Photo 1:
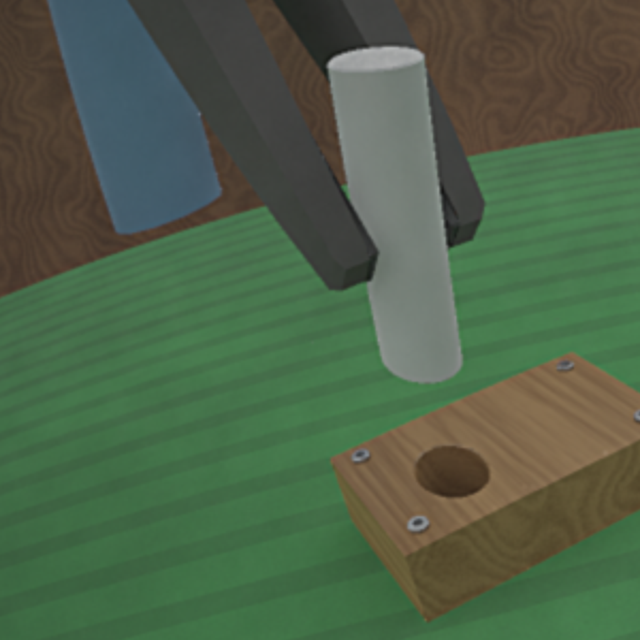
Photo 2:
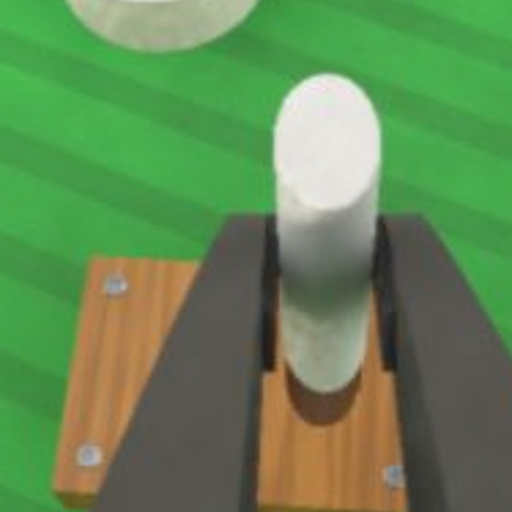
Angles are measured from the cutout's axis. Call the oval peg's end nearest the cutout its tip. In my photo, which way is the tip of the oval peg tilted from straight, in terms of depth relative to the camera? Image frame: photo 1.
Away from the camera
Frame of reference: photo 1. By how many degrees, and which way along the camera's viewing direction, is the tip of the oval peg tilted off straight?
6° away from the camera
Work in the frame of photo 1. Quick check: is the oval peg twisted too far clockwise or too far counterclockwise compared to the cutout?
counterclockwise
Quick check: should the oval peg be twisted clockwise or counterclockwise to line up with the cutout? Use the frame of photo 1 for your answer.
clockwise
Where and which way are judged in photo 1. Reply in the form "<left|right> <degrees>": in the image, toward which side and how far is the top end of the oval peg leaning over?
right 3
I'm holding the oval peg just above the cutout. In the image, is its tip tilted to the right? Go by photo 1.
No
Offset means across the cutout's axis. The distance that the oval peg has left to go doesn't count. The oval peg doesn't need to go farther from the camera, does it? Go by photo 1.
No, it doesn't.
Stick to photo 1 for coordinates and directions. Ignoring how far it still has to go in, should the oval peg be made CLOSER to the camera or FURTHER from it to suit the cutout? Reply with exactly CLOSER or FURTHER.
CLOSER
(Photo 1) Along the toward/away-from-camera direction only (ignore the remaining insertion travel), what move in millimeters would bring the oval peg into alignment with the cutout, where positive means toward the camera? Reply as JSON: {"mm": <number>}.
{"mm": 2}
